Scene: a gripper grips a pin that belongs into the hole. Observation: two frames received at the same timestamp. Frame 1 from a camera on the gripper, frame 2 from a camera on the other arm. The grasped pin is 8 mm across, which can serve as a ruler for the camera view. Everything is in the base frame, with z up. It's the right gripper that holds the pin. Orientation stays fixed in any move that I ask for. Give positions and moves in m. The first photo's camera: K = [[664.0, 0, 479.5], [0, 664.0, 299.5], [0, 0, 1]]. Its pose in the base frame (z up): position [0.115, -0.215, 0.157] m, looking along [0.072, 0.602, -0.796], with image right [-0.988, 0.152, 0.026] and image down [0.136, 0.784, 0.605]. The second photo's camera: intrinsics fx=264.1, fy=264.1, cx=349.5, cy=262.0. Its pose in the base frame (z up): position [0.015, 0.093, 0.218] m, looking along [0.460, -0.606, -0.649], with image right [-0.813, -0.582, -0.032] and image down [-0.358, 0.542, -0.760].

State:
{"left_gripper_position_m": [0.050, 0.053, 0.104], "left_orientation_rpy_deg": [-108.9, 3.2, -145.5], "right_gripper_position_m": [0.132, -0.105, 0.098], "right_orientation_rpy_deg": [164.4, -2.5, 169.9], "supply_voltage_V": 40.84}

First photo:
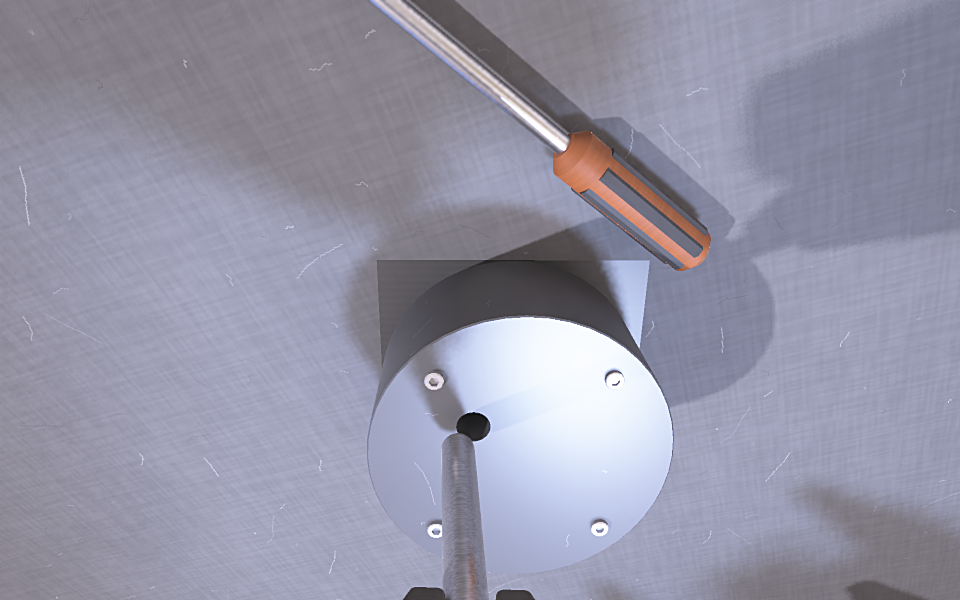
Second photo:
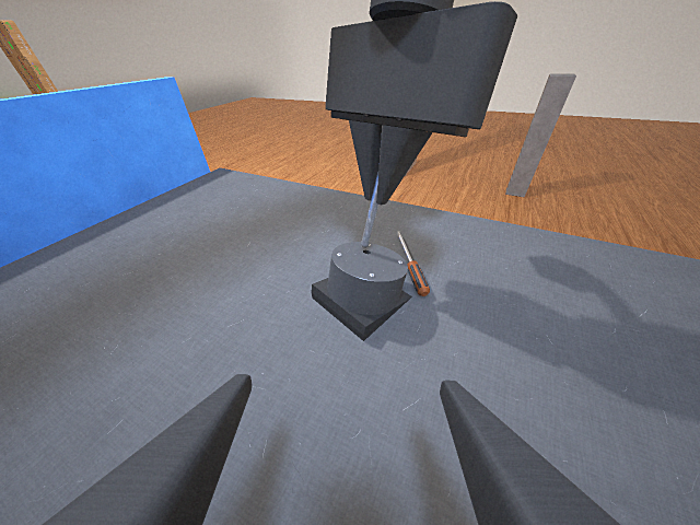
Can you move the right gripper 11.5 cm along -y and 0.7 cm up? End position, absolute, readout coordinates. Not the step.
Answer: [0.132, -0.220, 0.105]
